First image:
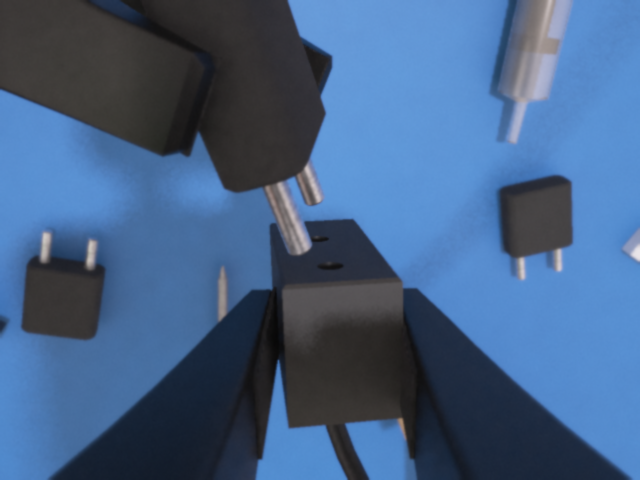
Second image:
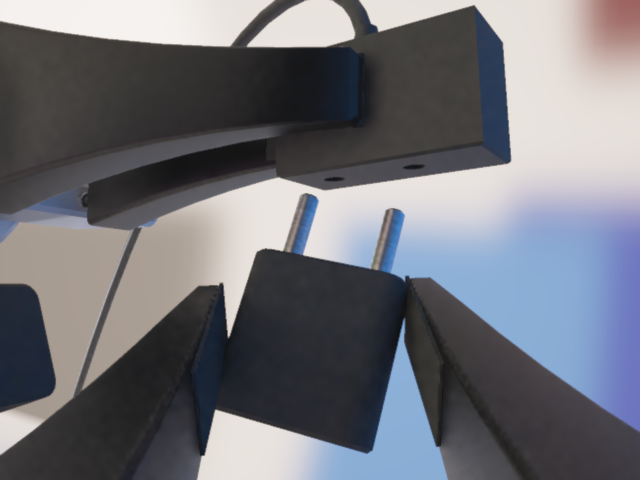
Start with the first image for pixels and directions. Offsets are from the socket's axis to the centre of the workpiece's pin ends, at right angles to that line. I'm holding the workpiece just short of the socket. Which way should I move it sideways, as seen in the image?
Right.
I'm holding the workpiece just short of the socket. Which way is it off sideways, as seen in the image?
Left.
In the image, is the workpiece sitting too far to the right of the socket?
No
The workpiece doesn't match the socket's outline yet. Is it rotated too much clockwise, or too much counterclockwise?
It's rotated too much clockwise.
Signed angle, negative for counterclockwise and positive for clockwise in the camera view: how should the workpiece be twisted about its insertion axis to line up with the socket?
-17°
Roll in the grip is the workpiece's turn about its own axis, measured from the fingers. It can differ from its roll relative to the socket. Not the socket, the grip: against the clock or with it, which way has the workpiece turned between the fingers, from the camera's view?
against
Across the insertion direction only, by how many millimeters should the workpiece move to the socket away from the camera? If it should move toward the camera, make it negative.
+4.2 mm
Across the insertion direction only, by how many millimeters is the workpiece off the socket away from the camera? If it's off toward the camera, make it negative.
-4.2 mm
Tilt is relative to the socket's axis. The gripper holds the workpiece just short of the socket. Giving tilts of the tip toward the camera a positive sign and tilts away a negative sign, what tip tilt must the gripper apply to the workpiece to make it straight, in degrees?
+12°
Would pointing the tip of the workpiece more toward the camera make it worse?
No
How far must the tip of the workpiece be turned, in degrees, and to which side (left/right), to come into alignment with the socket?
17 degrees, left
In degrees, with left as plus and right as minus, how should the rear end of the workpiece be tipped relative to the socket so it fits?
-17°
